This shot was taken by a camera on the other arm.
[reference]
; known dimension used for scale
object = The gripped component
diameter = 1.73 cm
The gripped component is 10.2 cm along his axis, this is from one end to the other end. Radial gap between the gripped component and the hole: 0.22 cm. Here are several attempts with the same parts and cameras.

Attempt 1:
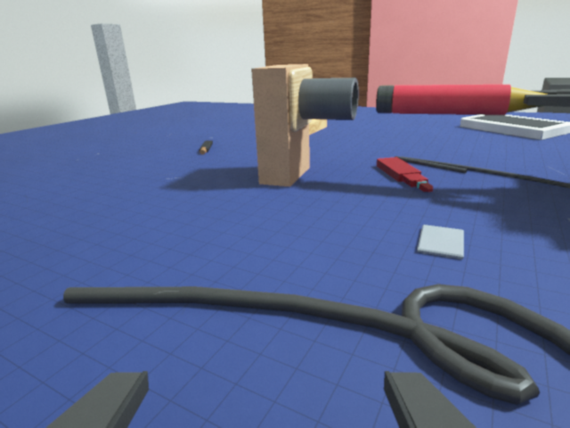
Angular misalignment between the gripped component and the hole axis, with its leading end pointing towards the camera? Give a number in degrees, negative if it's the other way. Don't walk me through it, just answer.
0
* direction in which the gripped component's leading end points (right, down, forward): [-0.94, -0.11, 0.33]
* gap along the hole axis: 14.5 mm

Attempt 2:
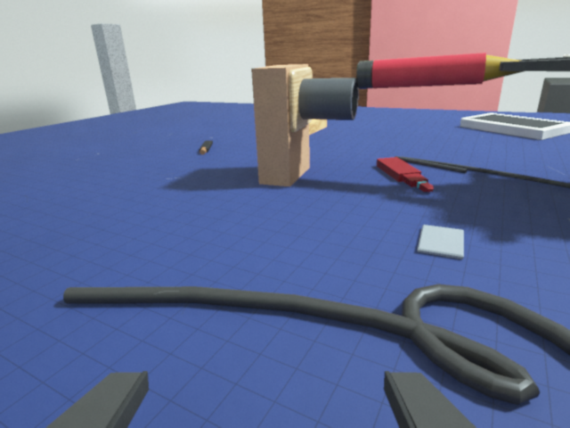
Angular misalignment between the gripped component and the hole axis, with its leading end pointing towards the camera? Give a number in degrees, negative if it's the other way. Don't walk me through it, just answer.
-1
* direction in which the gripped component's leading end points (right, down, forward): [-0.93, -0.08, 0.36]
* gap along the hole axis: 0.5 mm

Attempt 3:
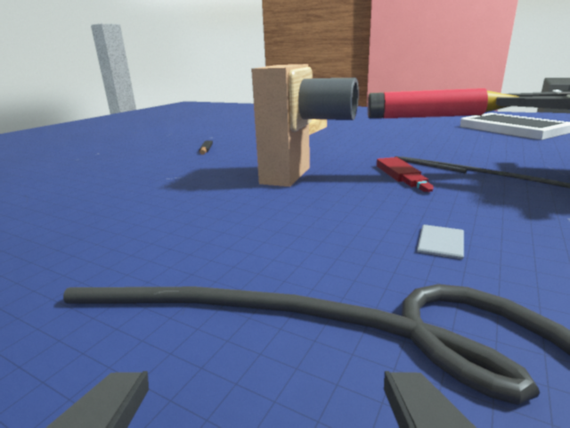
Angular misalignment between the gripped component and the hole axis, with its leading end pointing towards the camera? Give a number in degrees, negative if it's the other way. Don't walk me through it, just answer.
13
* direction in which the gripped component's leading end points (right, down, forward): [-0.99, 0.00, 0.14]
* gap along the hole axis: 7.2 mm

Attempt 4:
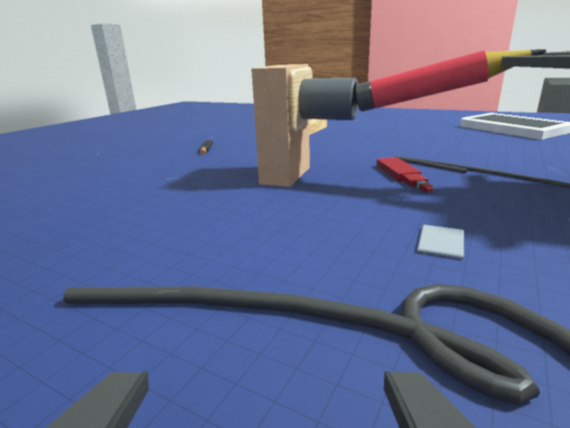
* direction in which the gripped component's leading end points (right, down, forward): [-0.91, 0.13, 0.38]
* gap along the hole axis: 2.6 mm

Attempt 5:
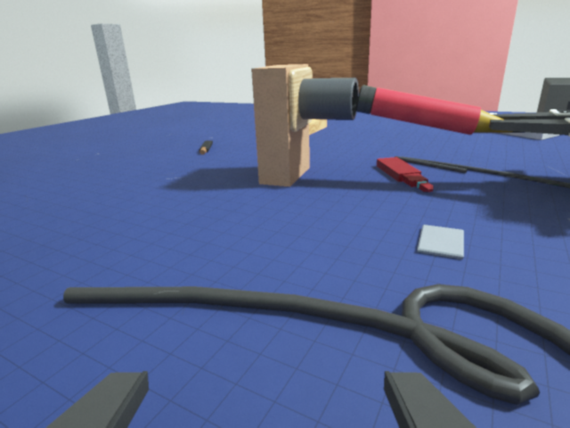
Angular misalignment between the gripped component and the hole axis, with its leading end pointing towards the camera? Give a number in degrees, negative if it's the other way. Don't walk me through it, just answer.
5
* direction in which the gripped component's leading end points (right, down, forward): [-0.95, -0.25, 0.19]
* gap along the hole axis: 2.0 mm

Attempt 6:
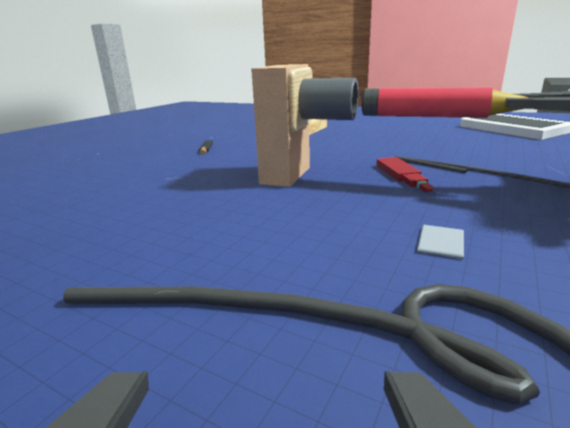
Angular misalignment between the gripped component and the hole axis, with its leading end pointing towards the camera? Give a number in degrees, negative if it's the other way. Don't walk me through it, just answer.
0
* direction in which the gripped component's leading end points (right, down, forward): [-0.94, -0.10, 0.33]
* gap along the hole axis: 5.7 mm
